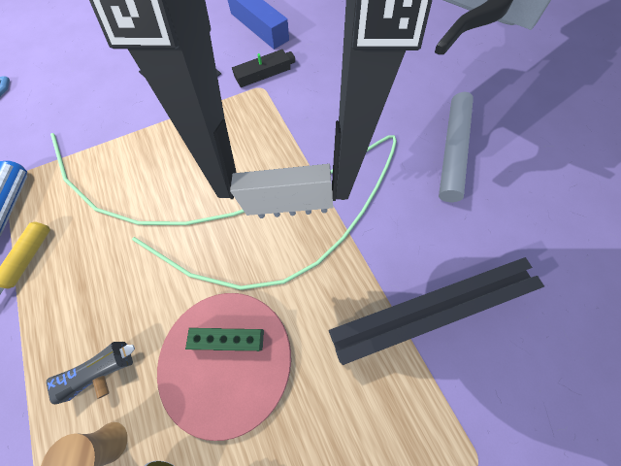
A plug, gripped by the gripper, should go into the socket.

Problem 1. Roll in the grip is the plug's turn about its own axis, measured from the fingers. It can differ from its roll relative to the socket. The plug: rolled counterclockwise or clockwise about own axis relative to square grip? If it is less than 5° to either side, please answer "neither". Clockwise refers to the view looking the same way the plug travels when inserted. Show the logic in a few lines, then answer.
Across its leading end, its midline runs from (259, 216) to (327, 210)
Square in the fingers, that would run from (259, 214) to (327, 211)
So it's rolled about 3° counterclockwise
Answer: neither
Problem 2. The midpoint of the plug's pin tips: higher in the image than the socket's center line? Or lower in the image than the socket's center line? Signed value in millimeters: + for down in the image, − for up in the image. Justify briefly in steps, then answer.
Leading end at (292, 213), socket at (223, 339)
Gap along the axis ≈ 48.6 mm
Pushed straight in, it lands at (297, 243)
Its miss has a component of 95.4 px up in the image
Scale that way ≈ 1.59 px/mm
Offset = 95.4 / 1.59 = 60.0 mm
Answer: -60.0
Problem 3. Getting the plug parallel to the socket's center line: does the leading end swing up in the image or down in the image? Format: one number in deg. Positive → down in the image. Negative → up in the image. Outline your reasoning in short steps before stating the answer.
Leading end at (292, 213)
30 mm back along its center line: (280, 177)
If it were straight, that would be at (287, 181)
The difference has a component of 4.8 px up in the image
At about 2.15 px/mm, that's 4.8 / 2.15 = 2.2 mm
Its rear end leans asin(2.2 / 30) = 4° that way, so its leading end points down in the image
Answer: -4
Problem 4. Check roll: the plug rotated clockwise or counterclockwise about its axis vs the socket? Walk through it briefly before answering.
Across its leading end, its midline runs from (259, 216) to (327, 210)
Matched to the socket, that would run from (259, 214) to (327, 212)
So it's rolled about 3° counterclockwise
Answer: counterclockwise
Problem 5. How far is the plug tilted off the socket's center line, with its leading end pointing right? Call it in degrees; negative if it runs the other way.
6
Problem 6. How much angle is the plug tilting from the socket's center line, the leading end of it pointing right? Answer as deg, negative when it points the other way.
6
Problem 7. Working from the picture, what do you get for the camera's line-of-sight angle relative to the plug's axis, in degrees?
31°
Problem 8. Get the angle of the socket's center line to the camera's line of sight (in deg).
17°
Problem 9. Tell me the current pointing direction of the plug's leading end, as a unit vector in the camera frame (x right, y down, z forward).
[0.11, 0.42, 0.90]
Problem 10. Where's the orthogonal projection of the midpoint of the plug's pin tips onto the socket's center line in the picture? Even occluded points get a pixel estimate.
(187, 341)
